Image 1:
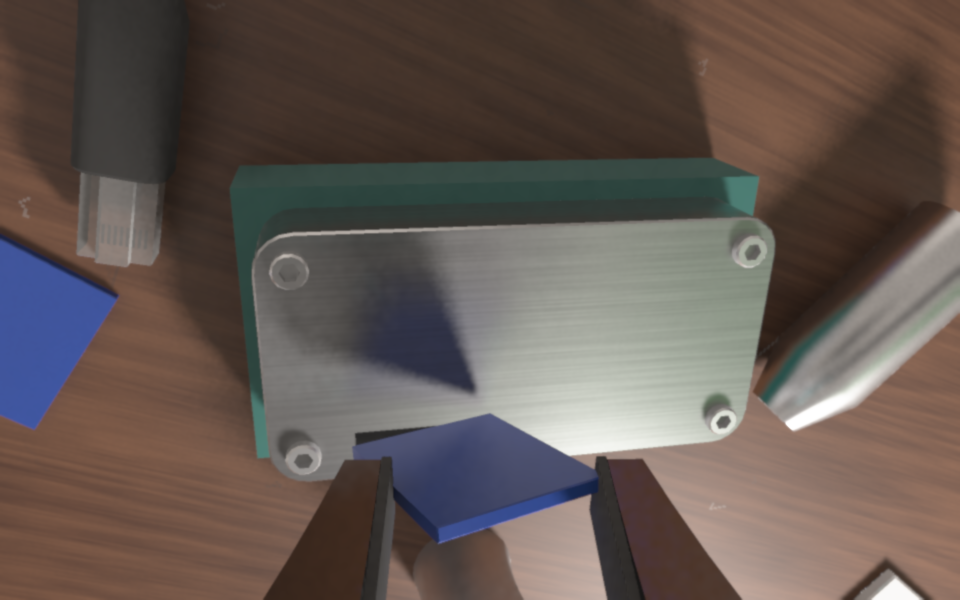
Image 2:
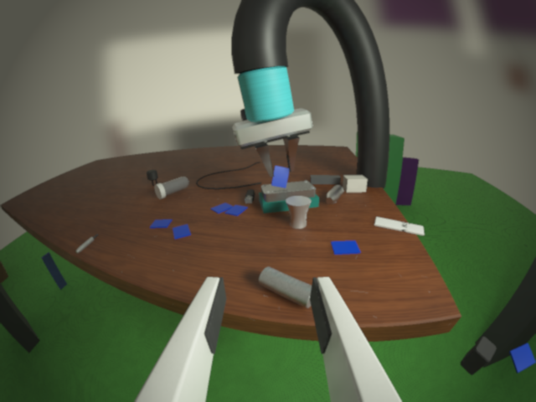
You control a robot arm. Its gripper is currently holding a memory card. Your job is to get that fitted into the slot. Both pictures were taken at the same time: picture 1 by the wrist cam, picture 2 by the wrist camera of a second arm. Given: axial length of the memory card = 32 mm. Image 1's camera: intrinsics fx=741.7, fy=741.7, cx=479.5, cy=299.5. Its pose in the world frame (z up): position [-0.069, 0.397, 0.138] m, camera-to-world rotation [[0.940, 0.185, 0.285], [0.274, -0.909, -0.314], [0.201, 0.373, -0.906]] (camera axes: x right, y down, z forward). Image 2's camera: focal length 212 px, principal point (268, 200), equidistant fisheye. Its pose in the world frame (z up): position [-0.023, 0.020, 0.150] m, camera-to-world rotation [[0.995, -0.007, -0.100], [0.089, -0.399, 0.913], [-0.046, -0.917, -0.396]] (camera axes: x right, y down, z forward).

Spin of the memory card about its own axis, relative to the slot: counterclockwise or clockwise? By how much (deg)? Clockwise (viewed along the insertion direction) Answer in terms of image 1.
Counterclockwise, 1°
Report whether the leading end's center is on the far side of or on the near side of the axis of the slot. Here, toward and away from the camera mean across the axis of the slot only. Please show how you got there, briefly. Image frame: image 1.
Image 1: leading end at (424, 434), slot at (429, 434)
Image 2: leading end at (278, 186), slot at (280, 190)
Let g be the gap along the axis, d the offset away from image 1's camera, and s the offset to the right in image 1
s ≈ -0.9 mm
In image 1 it looks -0.2 mm out along the axis: 0.55 g + 0.84 d + 0.01 s = -0.2
In image 2 it looks 6.4 mm out along the axis: 0.94 g - 0.32 d + 0.14 s = 6.4
Solving: g = 5.6 mm, d = -3.9 mm
=> Near side
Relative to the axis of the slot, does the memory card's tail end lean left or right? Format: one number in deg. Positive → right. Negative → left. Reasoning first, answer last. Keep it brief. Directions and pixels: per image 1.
Leading end at (424, 434)
30 mm back along its center line: (518, 502)
If it were straight, that would be at (456, 565)
The difference has a component of 75.4 px right
At about 8.05 px/mm, that's 75.4 / 8.05 = 9.4 mm
Its tail end leans asin(9.4 / 30) = 18° that way, so its leading end points left
=> +18
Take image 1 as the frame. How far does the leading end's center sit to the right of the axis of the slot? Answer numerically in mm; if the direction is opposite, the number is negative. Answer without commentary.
-0.9
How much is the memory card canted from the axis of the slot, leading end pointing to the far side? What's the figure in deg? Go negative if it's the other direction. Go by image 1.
+10
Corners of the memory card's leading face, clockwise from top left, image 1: (351, 446), (489, 412), (490, 424), (353, 459)
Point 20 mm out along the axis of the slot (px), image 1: (448, 508)
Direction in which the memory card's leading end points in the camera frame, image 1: [-0.46, -0.12, 0.88]
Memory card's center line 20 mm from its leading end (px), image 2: (280, 174)
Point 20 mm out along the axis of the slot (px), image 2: (279, 178)
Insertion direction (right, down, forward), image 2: [0.05, 0.92, 0.40]
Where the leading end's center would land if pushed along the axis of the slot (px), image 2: (278, 190)
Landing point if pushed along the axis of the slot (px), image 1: (419, 416)
